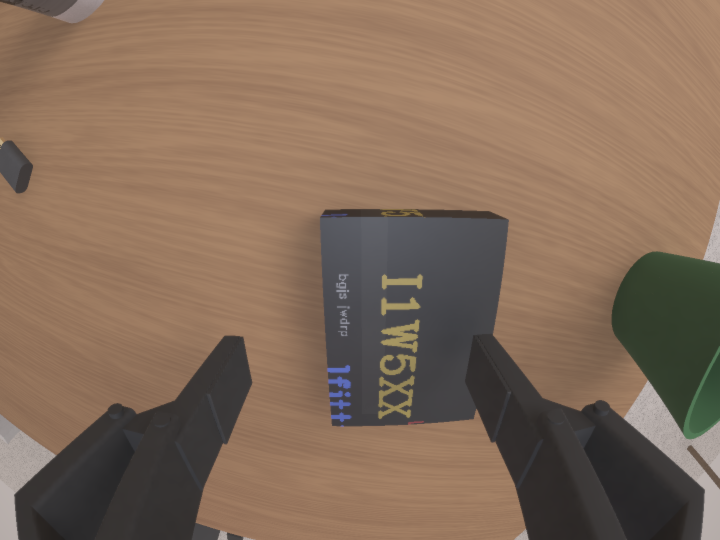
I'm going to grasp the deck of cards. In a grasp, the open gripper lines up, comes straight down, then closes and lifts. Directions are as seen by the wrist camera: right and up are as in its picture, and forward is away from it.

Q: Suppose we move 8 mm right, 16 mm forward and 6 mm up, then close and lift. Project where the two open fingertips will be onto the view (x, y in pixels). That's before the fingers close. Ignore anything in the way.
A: (278, 337) and (474, 334)

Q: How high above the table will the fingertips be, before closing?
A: 12 mm

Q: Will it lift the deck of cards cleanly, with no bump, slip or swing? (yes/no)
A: no

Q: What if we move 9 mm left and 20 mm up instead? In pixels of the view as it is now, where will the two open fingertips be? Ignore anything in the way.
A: (222, 304) and (446, 304)

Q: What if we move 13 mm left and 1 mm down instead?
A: (215, 359) and (434, 362)

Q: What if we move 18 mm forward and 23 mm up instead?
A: (260, 293) and (456, 292)

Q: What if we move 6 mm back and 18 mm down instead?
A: (246, 413) and (470, 411)
